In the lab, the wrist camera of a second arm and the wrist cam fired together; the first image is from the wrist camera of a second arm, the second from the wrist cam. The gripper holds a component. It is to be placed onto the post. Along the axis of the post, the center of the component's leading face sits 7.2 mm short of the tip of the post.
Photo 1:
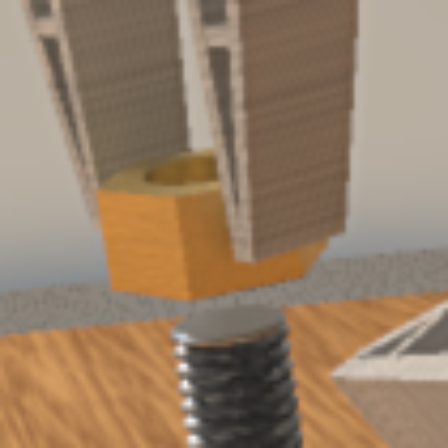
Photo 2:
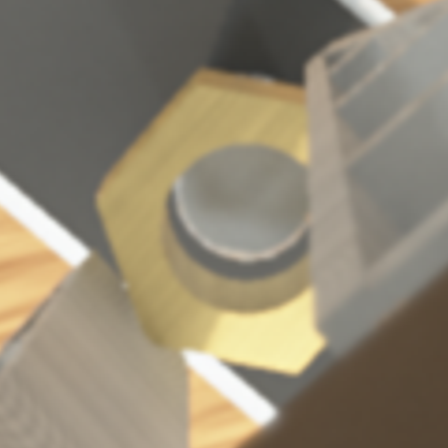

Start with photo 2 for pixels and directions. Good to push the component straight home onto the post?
Yes. It's lined up and straight, so slide it straight on.
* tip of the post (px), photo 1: [228, 320]
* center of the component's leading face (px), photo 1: [220, 269]
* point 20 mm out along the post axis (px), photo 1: [207, 174]
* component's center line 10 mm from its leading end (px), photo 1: [210, 195]
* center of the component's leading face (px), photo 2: [246, 202]
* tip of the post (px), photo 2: [246, 189]
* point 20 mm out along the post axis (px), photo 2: [247, 228]
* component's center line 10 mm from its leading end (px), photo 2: [247, 221]
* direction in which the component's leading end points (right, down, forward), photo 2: [-0.01, -0.05, 1.00]
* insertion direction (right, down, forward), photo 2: [-0.01, -0.06, 1.00]
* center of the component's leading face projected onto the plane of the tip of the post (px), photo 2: [246, 189]
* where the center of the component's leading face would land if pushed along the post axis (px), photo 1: [228, 320]
